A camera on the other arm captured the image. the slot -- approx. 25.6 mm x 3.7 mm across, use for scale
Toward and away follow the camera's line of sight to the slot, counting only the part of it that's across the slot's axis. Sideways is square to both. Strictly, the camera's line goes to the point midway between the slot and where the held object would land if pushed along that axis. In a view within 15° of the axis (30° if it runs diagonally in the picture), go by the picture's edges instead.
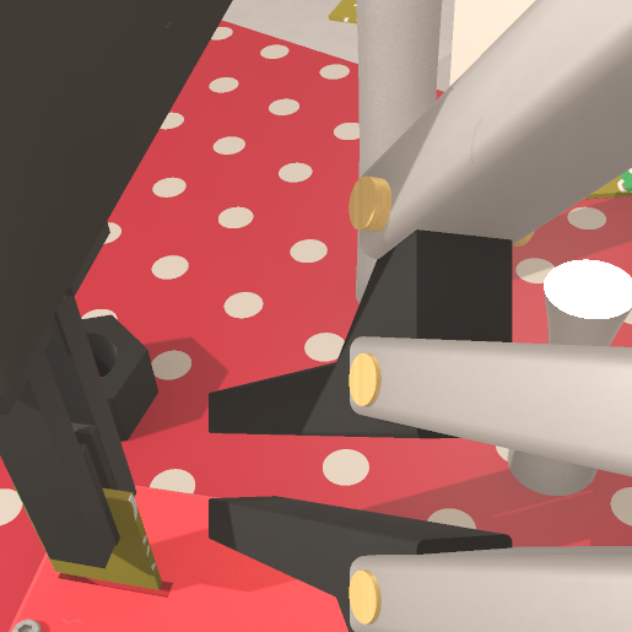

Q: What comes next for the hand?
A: Move the grasped SD card 1 mm right. Then push it straight in.

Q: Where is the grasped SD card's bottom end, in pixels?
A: (108, 577)

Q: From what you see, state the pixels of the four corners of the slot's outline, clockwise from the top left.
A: (64, 564), (173, 582), (167, 597), (57, 578)

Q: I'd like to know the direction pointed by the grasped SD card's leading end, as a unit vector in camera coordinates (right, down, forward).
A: [0.08, 0.66, 0.75]

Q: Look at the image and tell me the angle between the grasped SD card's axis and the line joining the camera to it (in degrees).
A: 35°

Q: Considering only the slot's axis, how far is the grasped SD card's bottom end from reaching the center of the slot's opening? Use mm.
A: 2 mm

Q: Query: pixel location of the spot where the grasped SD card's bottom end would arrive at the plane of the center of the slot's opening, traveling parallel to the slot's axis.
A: (110, 581)

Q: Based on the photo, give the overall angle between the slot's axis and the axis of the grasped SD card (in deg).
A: 0°
